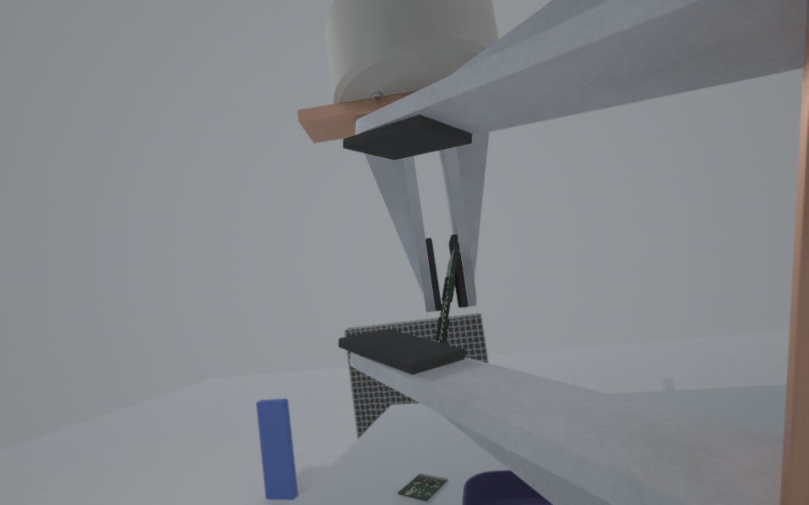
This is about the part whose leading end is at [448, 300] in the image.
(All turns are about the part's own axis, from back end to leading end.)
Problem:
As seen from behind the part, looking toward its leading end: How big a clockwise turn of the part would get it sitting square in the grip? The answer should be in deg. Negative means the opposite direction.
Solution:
17.5
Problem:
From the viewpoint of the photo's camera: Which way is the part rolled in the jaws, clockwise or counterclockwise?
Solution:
Clockwise
